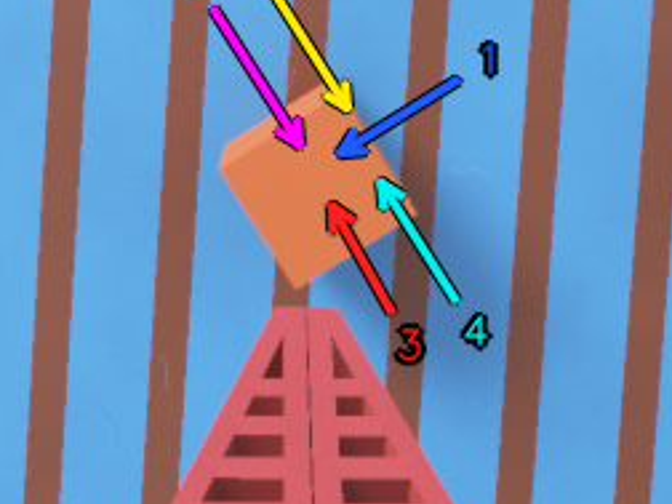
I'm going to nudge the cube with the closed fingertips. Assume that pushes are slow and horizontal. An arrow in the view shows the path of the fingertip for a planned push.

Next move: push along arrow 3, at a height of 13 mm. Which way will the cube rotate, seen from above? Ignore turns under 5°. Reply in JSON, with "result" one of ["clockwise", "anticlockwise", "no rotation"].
{"result": "no rotation"}
